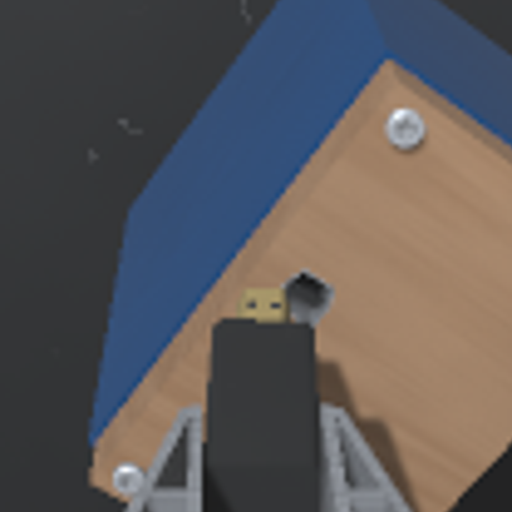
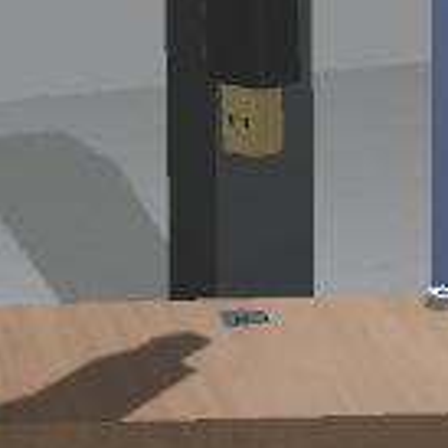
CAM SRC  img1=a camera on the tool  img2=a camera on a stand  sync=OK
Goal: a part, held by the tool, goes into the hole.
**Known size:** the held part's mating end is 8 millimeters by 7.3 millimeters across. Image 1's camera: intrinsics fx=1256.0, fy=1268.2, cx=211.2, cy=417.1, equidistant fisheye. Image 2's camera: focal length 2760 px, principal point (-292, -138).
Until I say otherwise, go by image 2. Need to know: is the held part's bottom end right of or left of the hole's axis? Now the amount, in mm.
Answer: 2.2 mm right

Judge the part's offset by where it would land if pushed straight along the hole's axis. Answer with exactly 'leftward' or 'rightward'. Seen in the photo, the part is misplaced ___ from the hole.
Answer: rightward

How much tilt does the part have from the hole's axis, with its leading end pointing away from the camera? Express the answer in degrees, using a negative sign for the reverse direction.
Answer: -1

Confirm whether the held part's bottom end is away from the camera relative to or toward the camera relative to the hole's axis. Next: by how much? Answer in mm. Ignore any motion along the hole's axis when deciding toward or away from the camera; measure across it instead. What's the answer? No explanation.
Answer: 13.4 mm away

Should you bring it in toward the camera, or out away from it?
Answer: In toward the camera

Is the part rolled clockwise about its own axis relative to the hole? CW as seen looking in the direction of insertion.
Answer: No
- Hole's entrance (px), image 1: (305, 297)
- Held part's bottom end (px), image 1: (263, 308)
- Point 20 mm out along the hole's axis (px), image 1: (312, 354)
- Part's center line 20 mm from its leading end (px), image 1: (262, 377)
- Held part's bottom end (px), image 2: (256, 150)
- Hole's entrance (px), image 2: (244, 317)
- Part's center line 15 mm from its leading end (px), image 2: (252, 64)
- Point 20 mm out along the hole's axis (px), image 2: (243, 200)
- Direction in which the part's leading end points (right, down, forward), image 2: [0.06, 0.99, 0.11]
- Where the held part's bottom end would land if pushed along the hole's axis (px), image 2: (257, 294)
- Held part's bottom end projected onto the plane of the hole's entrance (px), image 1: (259, 239)

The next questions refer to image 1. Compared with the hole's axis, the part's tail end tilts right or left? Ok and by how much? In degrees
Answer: 2° left

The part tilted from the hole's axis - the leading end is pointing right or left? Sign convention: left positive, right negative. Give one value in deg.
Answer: -2
